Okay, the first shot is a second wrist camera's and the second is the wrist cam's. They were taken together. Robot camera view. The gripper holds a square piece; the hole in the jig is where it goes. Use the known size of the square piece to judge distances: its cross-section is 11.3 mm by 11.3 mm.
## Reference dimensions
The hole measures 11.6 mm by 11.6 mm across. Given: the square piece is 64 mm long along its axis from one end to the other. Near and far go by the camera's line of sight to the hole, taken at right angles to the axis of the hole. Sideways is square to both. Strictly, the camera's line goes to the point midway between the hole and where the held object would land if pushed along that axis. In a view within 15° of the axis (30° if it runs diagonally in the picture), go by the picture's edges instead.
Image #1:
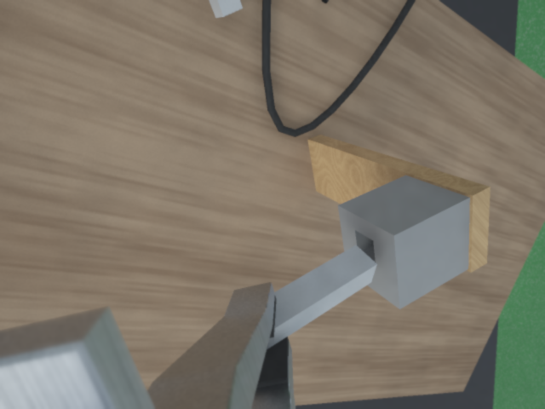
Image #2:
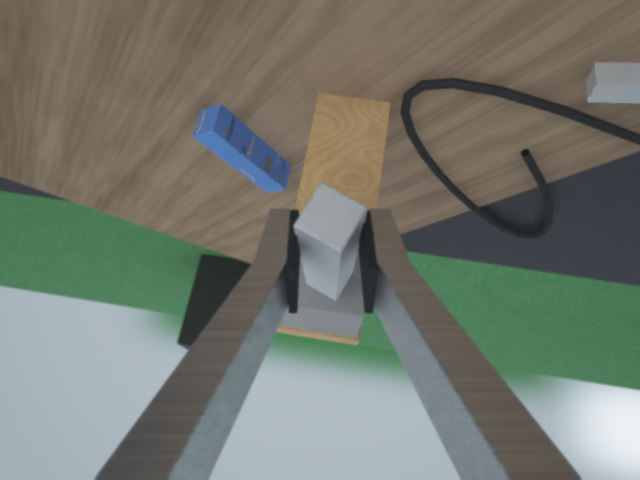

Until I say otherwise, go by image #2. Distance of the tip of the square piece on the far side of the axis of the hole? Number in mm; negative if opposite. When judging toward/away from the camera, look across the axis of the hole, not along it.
-9.2
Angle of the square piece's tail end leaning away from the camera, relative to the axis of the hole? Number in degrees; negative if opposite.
-6
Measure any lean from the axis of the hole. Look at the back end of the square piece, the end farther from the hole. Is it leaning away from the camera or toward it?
Toward it
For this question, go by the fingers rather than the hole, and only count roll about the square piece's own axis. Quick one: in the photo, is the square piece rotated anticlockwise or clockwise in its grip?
It's rotated clockwise in its grip.
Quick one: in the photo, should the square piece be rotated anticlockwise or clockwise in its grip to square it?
It should be rotated anticlockwise in its grip.
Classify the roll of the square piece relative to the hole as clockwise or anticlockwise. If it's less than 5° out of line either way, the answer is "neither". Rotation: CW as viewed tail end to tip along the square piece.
clockwise
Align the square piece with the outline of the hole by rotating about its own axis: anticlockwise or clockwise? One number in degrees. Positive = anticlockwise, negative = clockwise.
21
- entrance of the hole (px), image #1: (365, 246)
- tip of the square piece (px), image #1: (364, 263)
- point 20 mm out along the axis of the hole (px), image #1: (325, 266)
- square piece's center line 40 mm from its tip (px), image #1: (281, 314)
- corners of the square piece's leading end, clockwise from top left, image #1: (356, 244), (377, 263), (372, 281), (352, 262)
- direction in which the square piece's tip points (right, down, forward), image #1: [0.82, -0.38, 0.42]
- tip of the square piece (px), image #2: (329, 278)
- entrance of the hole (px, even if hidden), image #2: (332, 260)
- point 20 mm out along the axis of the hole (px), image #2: (333, 239)
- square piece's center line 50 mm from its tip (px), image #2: (330, 234)
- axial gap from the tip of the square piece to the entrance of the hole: 7.8 mm
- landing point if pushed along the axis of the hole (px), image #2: (329, 284)
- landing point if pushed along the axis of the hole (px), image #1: (379, 255)
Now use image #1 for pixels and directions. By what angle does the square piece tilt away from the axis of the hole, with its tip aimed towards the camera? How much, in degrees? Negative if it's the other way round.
-5
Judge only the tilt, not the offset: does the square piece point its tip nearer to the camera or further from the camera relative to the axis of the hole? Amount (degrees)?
further, 5°
